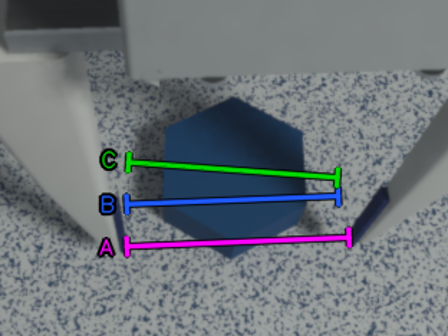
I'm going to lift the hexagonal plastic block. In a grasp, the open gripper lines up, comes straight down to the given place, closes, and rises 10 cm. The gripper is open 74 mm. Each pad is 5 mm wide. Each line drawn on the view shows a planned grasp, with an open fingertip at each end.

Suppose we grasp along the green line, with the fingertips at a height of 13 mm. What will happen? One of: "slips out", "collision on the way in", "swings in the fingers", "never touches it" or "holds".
holds
